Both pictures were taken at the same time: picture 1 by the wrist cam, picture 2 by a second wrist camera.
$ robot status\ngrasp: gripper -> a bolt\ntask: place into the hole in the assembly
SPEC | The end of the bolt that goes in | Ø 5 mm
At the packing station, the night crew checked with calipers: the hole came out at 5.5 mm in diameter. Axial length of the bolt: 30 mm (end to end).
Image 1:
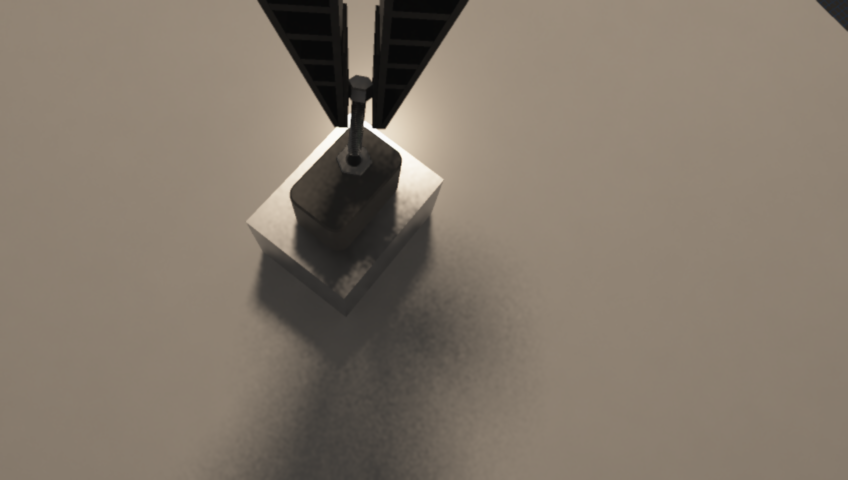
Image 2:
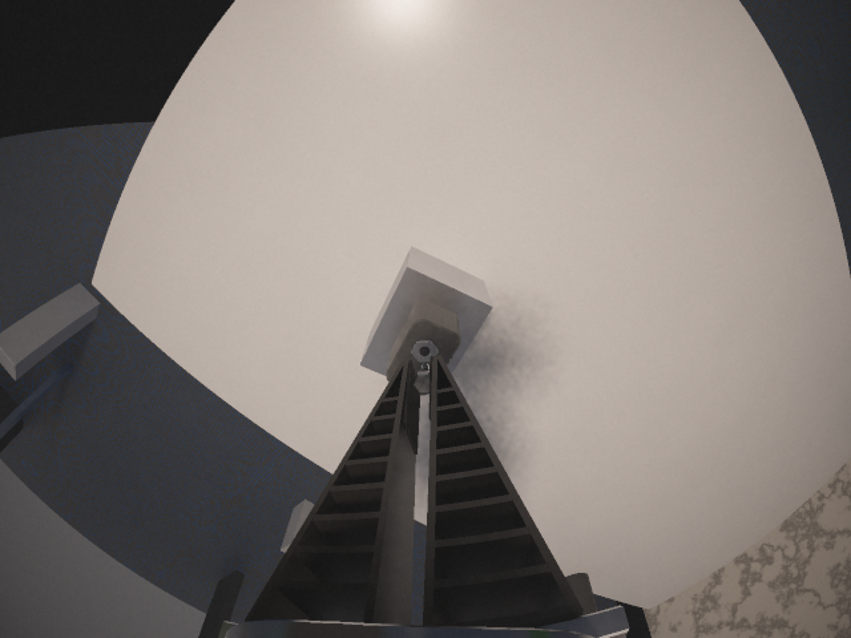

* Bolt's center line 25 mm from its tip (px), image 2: (423, 380)
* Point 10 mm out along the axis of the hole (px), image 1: (354, 146)
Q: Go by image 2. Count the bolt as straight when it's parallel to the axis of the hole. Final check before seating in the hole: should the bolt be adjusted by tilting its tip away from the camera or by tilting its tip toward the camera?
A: It should be adjusted by tilting its tip 21° toward the camera.
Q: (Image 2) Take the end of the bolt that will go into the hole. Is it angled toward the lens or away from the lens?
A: Away from the lens
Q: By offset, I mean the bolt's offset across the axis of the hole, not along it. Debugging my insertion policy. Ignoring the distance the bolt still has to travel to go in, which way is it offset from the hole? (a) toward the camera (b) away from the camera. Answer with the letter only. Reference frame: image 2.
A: b
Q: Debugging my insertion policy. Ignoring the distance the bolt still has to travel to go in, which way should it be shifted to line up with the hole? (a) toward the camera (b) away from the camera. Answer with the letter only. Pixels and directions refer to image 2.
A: a
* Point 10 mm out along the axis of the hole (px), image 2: (424, 362)
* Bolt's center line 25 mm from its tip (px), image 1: (359, 93)
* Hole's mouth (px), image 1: (354, 159)
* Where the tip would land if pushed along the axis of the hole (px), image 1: (354, 164)
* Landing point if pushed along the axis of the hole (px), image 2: (425, 355)
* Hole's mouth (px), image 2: (424, 352)
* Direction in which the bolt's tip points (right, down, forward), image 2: [0.03, -0.09, 1.00]
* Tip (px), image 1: (354, 151)
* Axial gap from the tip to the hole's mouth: 11 mm
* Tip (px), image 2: (425, 367)
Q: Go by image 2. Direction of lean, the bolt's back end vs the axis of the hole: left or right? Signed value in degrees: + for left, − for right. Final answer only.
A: 1
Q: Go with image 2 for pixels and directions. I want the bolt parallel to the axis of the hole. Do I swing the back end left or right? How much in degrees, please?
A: Right, 1 degree
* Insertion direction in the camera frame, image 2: [0.02, -0.43, 0.90]
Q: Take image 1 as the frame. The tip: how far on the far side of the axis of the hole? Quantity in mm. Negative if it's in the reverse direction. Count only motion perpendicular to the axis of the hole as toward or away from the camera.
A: -2
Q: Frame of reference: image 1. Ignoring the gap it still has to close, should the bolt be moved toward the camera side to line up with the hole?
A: No
